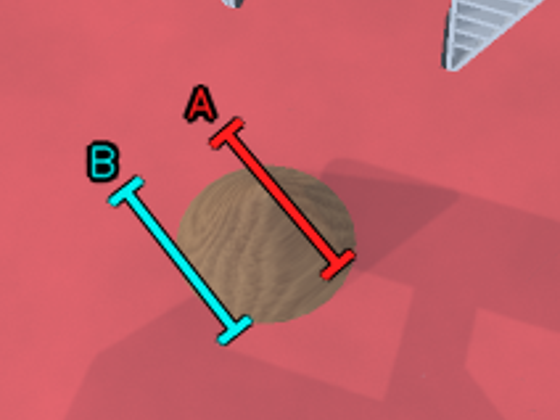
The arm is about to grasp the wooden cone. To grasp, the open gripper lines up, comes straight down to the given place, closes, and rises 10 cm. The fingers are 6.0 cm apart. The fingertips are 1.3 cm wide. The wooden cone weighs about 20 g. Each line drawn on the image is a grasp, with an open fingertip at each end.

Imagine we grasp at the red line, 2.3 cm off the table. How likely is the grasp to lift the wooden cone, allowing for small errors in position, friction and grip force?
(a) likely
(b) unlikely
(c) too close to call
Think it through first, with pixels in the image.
Open fingertips: (226, 133) and (337, 264)
Way in: clear.
The fingers overlap it by 1.1 cm from their tips.
They meet a corner or a slope.
That's too steep for friction to hold.
Answer: b
